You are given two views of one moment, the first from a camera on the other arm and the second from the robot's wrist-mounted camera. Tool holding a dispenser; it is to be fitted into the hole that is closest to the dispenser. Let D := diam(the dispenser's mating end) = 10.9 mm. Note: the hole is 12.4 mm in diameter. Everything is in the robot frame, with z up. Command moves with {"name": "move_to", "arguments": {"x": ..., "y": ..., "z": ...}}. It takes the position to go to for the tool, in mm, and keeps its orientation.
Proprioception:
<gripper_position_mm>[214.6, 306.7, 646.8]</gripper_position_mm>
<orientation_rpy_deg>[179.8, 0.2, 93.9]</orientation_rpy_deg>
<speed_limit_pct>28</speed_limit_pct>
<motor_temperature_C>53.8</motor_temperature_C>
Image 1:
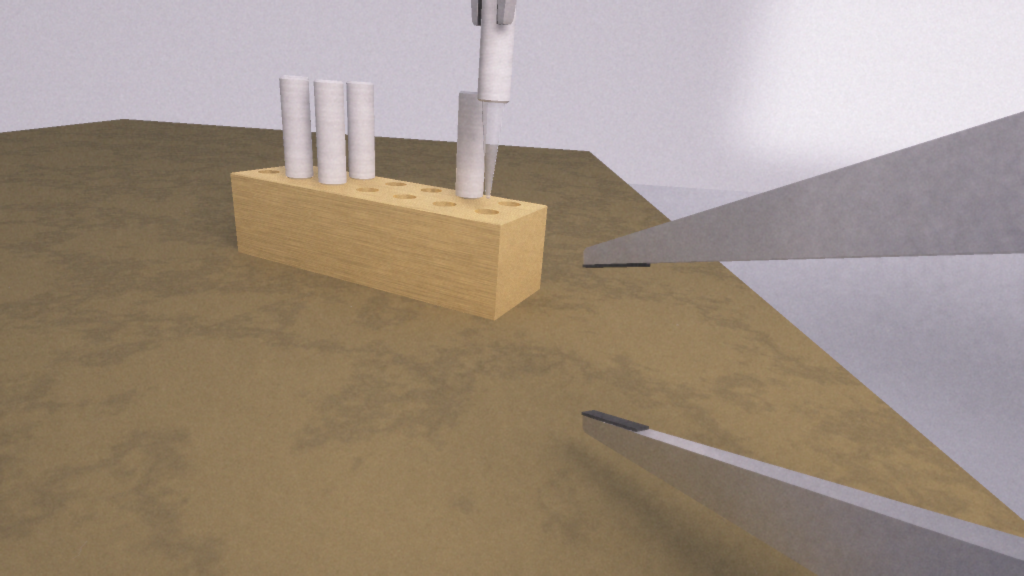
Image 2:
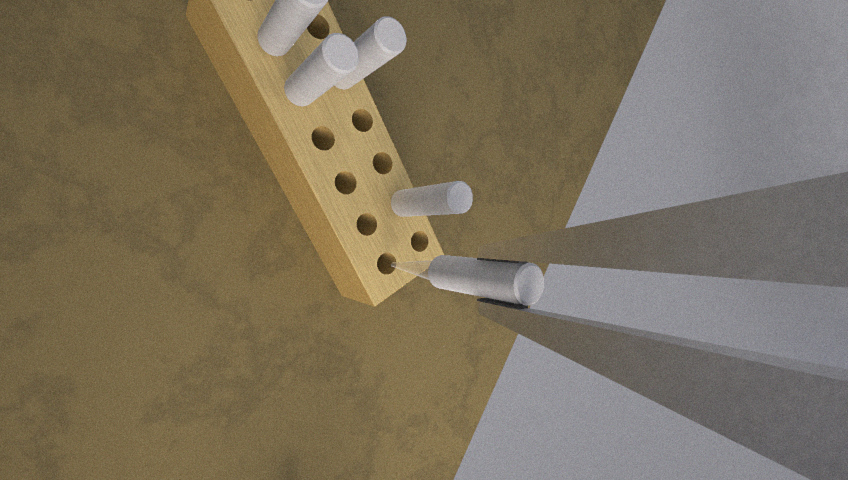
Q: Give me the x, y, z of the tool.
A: [214.6, 306.7, 646.8]
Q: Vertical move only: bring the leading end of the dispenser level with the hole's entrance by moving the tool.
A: {"name": "move_to", "arguments": {"x": 214.6, "y": 306.7, "z": 639.8}}
